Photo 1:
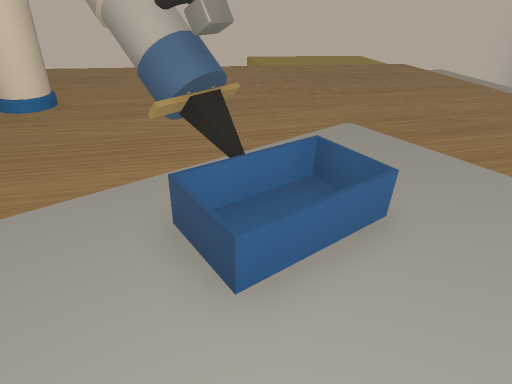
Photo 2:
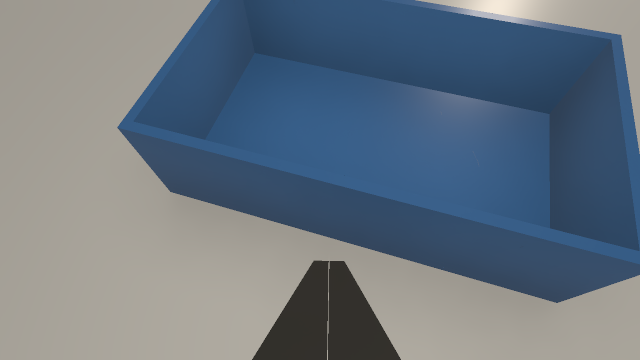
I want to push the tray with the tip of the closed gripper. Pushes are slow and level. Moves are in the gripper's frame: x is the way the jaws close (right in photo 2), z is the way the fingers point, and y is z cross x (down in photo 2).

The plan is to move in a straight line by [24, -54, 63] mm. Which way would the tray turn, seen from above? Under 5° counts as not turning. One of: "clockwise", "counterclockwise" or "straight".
straight

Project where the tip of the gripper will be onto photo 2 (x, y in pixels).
[385, 84]

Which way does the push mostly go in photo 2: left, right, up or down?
up

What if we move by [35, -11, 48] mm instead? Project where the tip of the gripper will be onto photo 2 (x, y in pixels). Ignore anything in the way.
[409, 188]
